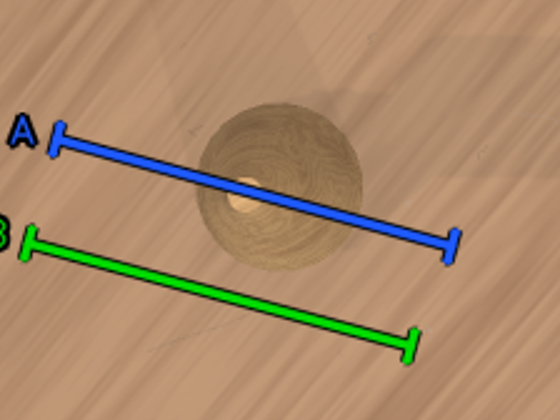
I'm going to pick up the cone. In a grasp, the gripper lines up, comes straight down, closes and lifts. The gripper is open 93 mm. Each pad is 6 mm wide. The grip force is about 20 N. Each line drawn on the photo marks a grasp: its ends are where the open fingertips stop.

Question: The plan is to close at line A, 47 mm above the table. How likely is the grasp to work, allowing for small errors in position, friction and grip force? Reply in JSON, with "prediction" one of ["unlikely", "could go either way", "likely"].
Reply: {"prediction": "likely"}
